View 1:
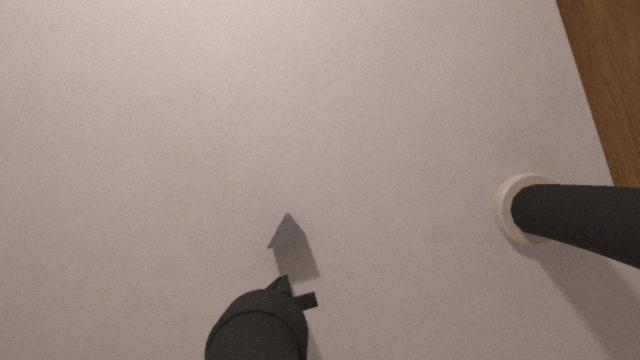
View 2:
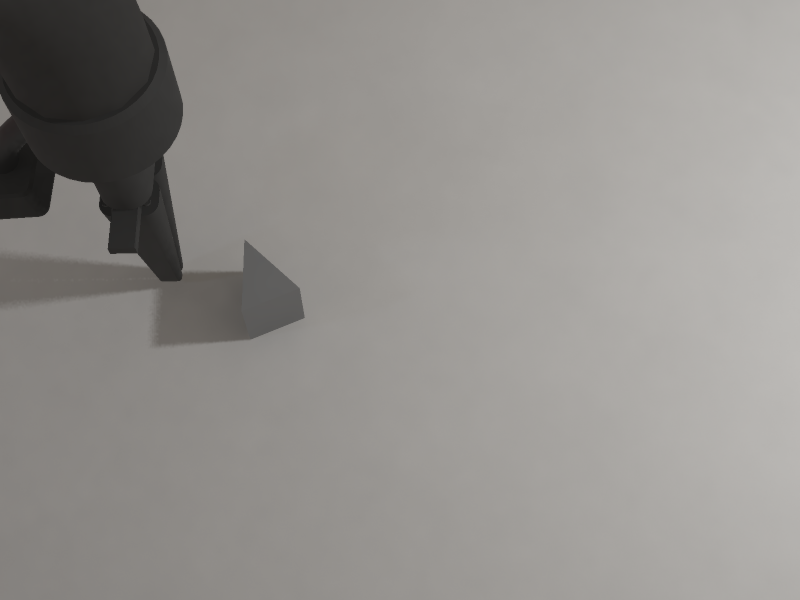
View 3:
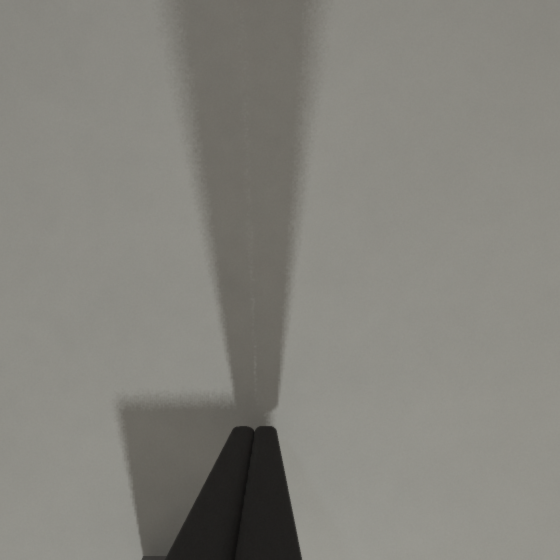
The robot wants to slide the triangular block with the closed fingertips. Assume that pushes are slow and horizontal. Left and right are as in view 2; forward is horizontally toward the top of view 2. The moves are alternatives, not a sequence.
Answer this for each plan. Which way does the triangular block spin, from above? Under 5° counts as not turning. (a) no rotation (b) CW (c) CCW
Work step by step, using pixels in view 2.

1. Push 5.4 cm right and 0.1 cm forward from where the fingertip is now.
Center of mass: (265, 294)
Path: (171, 272) to (261, 271)
Looking along the push, its line passes 2.2 cm left of the center of mass.
Pushing on the left turns it clockwise.
Answer: b

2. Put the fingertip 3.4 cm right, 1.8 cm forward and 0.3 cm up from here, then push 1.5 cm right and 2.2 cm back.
Center of mass: (265, 294)
Path: (228, 244) to (250, 276)
The line of the push goes through the center of mass.
The fingertip meets that side 57° from head-on, so it slides along it, and the force ends up left of the center of mass.
That turns it clockwise.
Answer: b

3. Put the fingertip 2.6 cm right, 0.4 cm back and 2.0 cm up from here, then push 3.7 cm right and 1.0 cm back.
Center of mass: (265, 294)
Path: (209, 264) to (272, 279)
Looking along the push, its line passes 0.8 cm left of the center of mass.
Pushing on the left turns it clockwise.
Answer: b
